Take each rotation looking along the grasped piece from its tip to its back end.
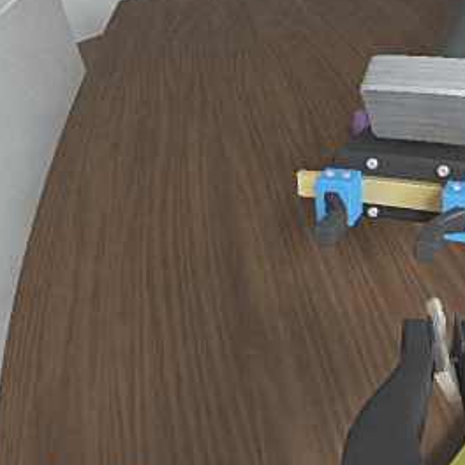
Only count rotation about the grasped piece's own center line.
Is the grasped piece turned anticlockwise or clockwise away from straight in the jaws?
Clockwise

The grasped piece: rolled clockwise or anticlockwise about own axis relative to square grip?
Clockwise
